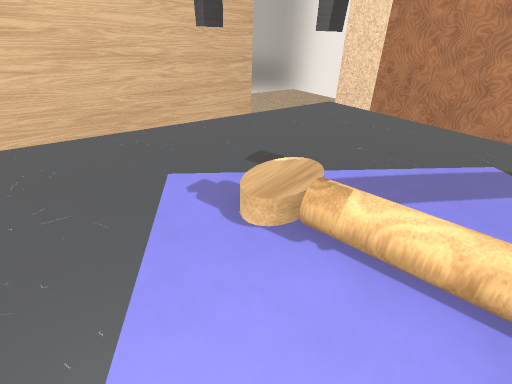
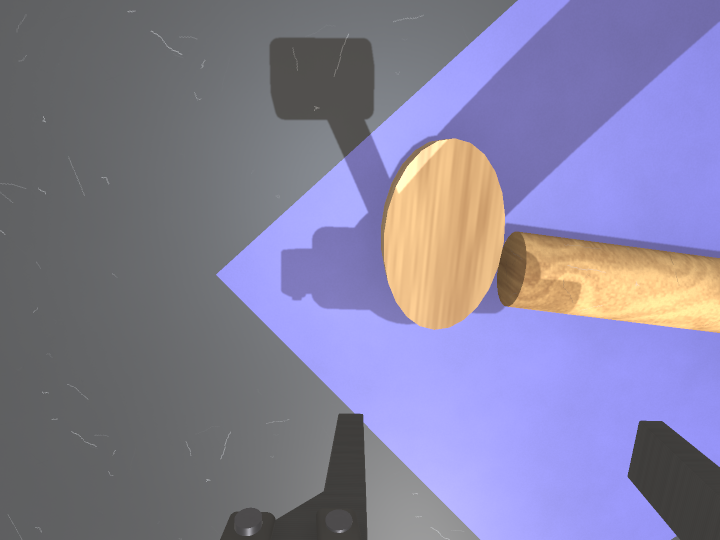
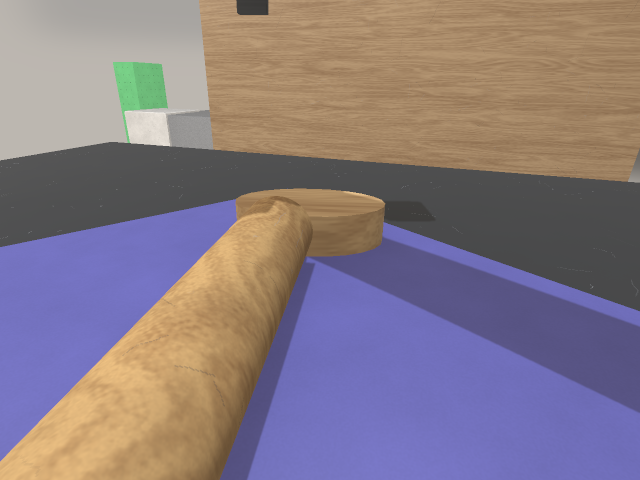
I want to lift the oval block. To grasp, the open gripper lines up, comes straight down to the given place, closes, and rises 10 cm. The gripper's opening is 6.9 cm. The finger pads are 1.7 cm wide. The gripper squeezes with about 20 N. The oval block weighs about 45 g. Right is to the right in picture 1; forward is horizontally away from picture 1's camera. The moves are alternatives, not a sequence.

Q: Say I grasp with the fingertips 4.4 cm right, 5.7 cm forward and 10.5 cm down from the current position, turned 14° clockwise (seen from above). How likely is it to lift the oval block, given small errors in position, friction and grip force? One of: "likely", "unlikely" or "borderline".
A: borderline

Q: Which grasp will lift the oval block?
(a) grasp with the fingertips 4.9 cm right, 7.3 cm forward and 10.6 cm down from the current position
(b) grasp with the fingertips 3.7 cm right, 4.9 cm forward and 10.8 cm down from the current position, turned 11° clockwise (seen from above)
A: (b)
